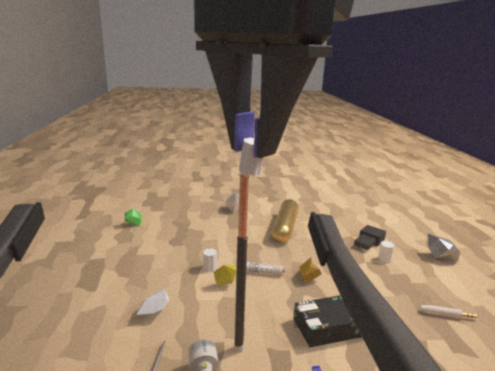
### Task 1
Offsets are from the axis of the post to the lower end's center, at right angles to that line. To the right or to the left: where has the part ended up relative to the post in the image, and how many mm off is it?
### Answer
To the right, 3.3 mm

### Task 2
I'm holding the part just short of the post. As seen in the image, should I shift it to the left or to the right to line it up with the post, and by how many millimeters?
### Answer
To the left, 3.3 mm

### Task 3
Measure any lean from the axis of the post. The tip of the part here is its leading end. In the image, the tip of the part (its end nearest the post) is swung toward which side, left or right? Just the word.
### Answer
left
